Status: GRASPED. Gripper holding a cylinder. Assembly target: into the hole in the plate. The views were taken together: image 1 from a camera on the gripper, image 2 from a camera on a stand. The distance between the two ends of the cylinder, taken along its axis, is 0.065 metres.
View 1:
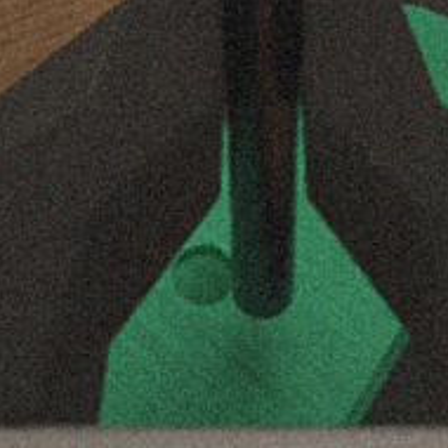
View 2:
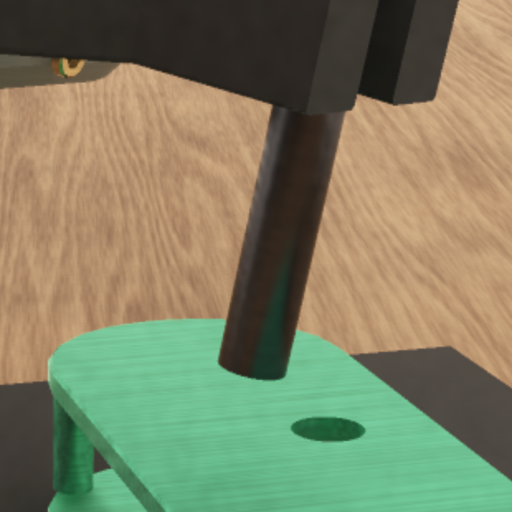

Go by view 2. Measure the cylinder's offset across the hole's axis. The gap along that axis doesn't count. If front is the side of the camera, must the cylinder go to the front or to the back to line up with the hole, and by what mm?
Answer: To the back, 3 mm.
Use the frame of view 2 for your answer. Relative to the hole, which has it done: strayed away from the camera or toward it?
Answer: toward
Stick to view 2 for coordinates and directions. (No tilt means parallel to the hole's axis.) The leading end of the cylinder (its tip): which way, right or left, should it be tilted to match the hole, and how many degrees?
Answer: Right, 10°
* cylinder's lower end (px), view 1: (263, 289)
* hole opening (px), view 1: (203, 274)
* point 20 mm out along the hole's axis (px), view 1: (213, 182)
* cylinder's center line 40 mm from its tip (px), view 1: (263, 14)
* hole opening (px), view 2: (327, 429)
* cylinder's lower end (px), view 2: (251, 367)
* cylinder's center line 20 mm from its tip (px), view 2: (292, 181)
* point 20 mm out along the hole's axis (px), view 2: (336, 245)
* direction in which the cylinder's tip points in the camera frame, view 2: [-0.17, 0.92, 0.36]
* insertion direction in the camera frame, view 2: [0.01, 0.94, 0.35]
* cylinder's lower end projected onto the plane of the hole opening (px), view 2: (249, 435)
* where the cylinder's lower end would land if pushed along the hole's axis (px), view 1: (257, 320)
